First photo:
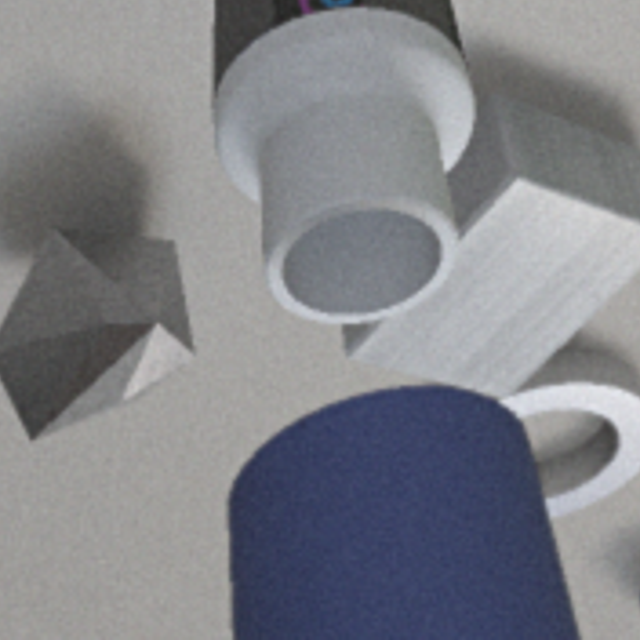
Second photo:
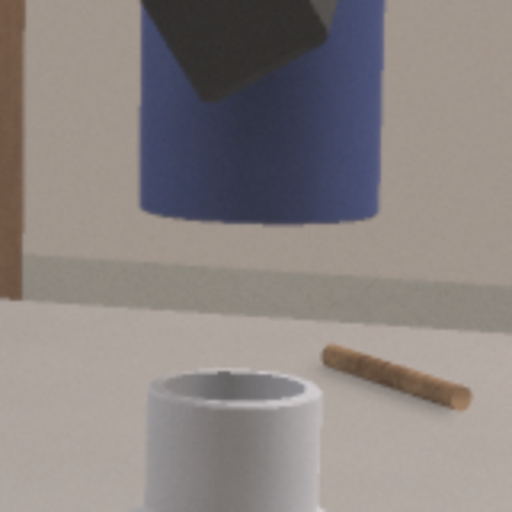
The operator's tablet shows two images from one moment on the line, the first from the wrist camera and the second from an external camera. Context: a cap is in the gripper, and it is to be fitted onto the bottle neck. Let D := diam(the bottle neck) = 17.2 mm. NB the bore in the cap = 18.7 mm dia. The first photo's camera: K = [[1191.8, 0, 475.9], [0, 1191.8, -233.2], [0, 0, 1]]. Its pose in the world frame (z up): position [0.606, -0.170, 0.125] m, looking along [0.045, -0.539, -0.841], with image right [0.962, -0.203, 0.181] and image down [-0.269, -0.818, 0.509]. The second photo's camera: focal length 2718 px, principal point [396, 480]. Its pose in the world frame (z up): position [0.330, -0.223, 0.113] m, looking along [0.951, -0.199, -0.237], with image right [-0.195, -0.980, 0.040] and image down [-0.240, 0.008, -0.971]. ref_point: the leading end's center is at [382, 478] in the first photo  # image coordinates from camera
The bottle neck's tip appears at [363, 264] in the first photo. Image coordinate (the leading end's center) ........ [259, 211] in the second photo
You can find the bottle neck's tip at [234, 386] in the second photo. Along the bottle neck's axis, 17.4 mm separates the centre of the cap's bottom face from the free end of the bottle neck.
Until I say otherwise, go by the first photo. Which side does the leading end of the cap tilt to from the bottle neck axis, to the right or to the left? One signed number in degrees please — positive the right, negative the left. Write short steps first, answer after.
Leading end at [382, 478]
10 mm back along its center line: [403, 622]
If it were straight, that would be at [398, 624]
The difference has a component of 4.8 px to the right
At about 14.72 px/mm, that's 4.8 / 14.72 = 0.3 mm
Its tail end leans asin(0.3 / 10) = 2° that way, so its leading end points to the left
Answer: -2
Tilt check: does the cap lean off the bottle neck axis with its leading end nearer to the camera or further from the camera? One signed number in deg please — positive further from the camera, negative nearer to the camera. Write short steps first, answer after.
Leading end at [382, 478]
10 mm back along its center line: [403, 622]
If it were straight, that would be at [398, 624]
The difference has a component of 0.7 px nearer to the camera
At about 6.98 px/mm, that's 0.7 / 6.98 = 0.1 mm
Its tail end leans asin(0.1 / 10) = 1° that way, so its leading end points further from the camera
Answer: 1
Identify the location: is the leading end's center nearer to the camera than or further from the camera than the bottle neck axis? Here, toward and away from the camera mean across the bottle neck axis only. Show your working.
The first photo: leading end at [382, 478], bottle neck at [363, 264]
The second photo: leading end at [259, 211], bottle neck at [234, 386]
Let g be the gap along the axis, d the offset away from the first photo's camera, and s the offset to the right in the first photo
s ≈ -0.5 mm
In the first photo it looks 15.2 mm out along the axis: 0.8 g + 0.59 d = 15.2
In the second photo it looks 1.9 mm across the axis (right is positive): 1.0 d + 0.04 s = 1.9
Solving: g = 17.6 mm, d = 1.9 mm
Answer: further
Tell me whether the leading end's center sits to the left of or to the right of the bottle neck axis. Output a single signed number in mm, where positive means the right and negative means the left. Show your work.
Leading end at [382, 478], bottle neck at [363, 264]
Gap along the axis ≈ 17.4 mm
Pushed straight on, it lands at [359, 278]
Its miss has a component of 5.3 px to the left
Scale that way ≈ 11.51 px/mm
Offset = 5.3 / 11.51 = 0.5 mm
Answer: -0.5
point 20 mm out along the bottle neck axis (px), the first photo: [390, 498]
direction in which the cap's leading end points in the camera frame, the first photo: [-0.21, -0.50, 0.84]
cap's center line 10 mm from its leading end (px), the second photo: [261, 106]
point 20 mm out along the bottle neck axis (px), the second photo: [240, 183]
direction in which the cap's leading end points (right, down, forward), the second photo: [-0.03, 0.98, 0.20]
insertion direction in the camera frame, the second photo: [-0.04, 0.97, 0.24]
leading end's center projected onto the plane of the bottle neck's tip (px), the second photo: [254, 388]
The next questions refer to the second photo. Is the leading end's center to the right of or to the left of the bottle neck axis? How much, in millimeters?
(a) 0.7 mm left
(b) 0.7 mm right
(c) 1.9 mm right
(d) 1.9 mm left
c
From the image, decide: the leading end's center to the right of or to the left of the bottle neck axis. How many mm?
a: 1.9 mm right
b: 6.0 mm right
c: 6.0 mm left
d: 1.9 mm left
a
